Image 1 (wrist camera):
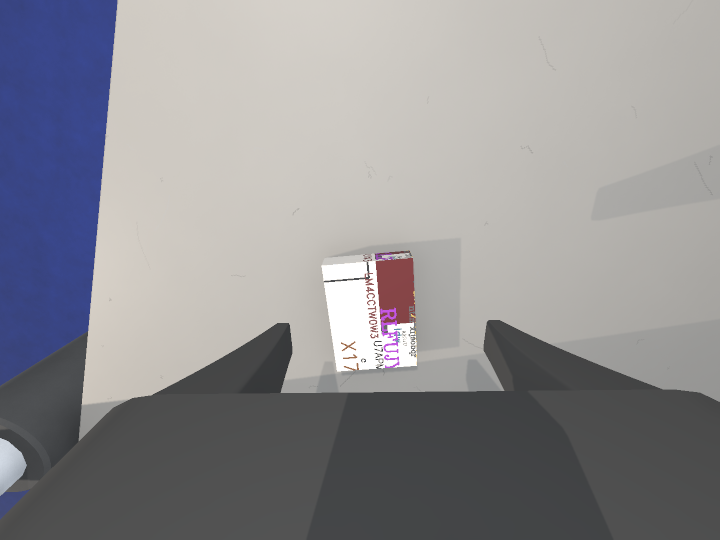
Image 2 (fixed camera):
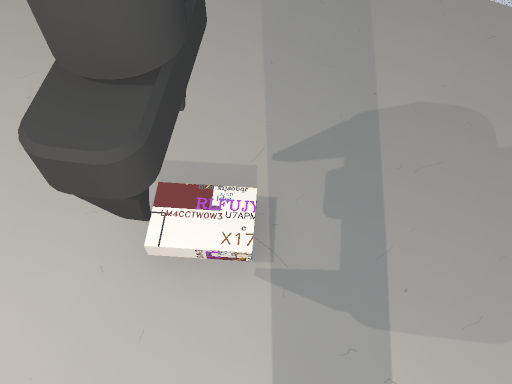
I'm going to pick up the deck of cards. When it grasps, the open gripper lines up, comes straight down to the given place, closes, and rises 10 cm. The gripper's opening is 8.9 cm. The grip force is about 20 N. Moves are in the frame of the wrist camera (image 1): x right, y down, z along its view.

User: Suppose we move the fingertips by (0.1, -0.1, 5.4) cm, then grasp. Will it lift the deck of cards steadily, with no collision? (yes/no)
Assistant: no

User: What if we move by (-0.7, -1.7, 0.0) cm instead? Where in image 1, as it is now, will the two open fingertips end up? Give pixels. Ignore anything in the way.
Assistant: (275, 301) and (468, 298)

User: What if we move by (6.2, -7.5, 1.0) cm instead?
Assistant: (421, 181) and (603, 177)

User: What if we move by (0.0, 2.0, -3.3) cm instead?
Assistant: (270, 414) and (523, 411)

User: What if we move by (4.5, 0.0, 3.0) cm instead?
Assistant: (383, 325) and (543, 323)

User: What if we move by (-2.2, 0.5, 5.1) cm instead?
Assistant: (274, 327) and (415, 325)

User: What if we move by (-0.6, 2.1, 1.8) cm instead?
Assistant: (288, 370) and (459, 368)

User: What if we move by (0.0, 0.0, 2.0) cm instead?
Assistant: (299, 329) and (469, 326)

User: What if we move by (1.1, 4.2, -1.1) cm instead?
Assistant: (312, 441) and (522, 439)
